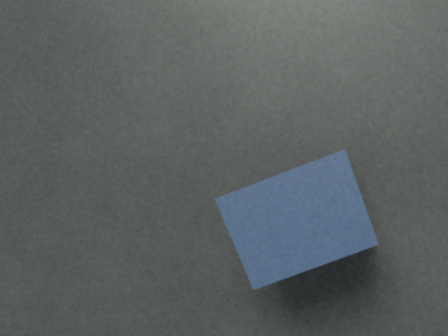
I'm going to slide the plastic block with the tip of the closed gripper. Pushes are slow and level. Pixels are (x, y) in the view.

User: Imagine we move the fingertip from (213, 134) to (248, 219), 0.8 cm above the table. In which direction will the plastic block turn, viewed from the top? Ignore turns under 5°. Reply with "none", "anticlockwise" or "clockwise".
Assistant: anticlockwise
